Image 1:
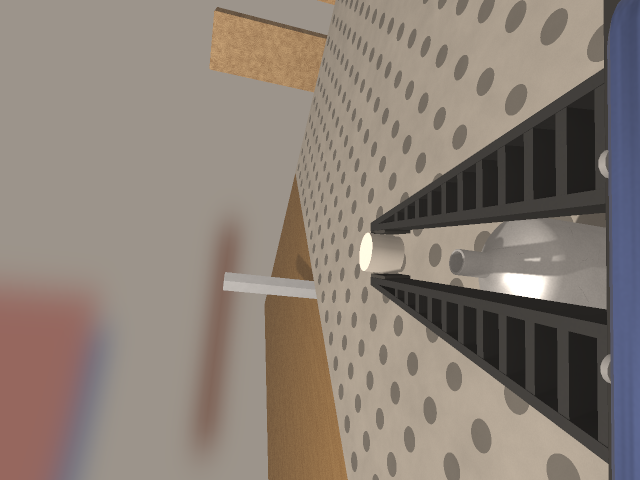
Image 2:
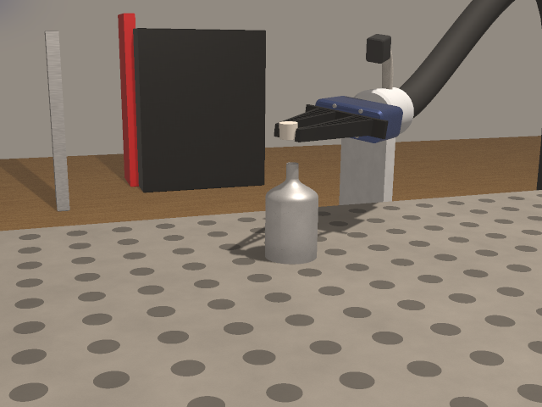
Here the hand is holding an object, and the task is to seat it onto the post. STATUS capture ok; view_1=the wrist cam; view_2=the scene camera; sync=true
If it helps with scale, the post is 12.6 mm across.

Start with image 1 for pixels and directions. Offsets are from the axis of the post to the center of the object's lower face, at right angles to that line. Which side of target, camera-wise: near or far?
Far.
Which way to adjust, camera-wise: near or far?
Near.
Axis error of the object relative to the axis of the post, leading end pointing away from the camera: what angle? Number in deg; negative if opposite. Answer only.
-2
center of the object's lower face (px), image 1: (396, 255)
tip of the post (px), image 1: (456, 261)
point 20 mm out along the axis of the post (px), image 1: (418, 257)
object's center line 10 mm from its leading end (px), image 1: (377, 253)
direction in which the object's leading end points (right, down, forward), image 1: [0.97, 0.12, 0.19]
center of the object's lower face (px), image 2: (288, 138)
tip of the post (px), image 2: (292, 163)
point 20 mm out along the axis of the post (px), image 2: (292, 143)
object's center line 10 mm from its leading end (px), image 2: (288, 128)
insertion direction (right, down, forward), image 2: [-0.01, 0.97, 0.24]
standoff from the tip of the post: 26.6 mm
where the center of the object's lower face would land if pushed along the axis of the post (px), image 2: (288, 164)
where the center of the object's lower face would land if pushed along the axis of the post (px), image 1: (445, 261)
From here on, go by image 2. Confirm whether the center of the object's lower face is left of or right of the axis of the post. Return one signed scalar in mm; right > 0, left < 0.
-4.6
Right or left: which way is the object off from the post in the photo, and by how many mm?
Left, 4.6 mm
